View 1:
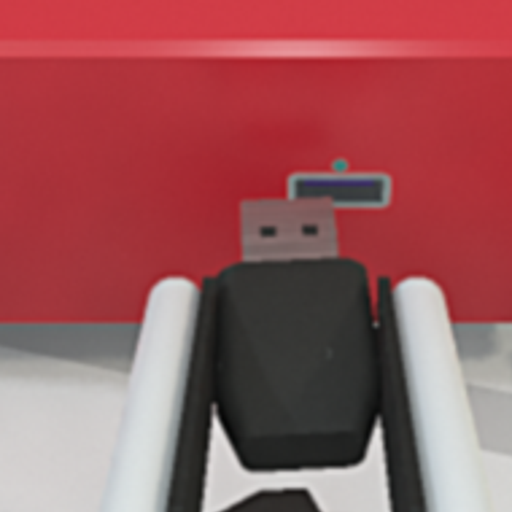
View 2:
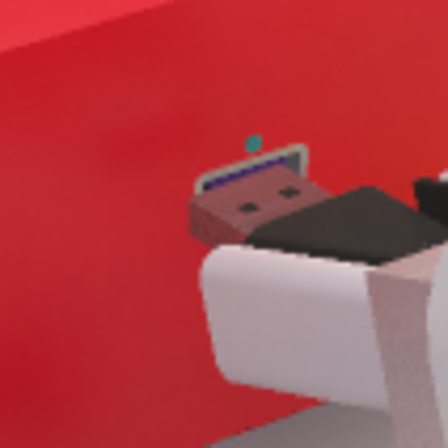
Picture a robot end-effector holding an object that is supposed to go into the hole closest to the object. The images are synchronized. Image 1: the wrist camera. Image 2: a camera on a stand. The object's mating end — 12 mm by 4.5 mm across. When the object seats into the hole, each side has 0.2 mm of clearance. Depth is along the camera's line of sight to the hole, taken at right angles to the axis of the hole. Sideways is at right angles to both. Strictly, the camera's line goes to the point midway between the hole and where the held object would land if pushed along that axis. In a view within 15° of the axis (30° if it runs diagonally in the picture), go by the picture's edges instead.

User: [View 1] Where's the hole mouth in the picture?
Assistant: (339, 190)
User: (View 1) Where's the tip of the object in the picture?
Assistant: (286, 209)
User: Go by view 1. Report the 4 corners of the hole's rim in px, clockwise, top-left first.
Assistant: (294, 178), (384, 178), (382, 202), (295, 202)
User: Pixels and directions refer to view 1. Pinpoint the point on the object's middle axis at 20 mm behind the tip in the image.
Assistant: (295, 339)
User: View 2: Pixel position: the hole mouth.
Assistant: (250, 186)
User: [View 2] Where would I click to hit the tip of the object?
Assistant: (234, 198)
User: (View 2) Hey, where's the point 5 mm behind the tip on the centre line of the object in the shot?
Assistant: (264, 217)
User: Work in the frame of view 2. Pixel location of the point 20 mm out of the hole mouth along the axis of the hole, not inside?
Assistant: (365, 269)
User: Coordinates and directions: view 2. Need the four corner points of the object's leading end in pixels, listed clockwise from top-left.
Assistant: (187, 196), (280, 162), (280, 200), (187, 235)
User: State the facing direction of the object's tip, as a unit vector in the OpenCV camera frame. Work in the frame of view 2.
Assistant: [-0.70, -0.38, 0.60]
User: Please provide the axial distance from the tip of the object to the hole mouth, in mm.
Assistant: 7.1 mm
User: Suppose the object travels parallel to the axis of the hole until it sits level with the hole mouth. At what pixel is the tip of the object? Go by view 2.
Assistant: (194, 169)
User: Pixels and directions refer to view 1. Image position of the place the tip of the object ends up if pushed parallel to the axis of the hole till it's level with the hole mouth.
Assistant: (287, 169)
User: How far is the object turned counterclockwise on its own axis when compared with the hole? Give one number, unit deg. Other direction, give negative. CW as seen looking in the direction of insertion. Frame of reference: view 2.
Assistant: 0
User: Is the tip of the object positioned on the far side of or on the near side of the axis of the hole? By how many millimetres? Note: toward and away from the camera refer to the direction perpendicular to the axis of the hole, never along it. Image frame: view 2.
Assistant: near side, 8.1 mm
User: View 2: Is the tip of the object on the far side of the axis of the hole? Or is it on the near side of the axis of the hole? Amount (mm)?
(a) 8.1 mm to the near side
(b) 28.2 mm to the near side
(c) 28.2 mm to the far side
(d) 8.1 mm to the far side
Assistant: a
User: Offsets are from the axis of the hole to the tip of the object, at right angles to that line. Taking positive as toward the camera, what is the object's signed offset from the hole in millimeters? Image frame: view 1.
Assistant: +4.4 mm
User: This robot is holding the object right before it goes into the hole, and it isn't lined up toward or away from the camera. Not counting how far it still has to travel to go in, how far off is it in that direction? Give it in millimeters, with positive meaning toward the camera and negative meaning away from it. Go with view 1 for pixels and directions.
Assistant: +4.4 mm
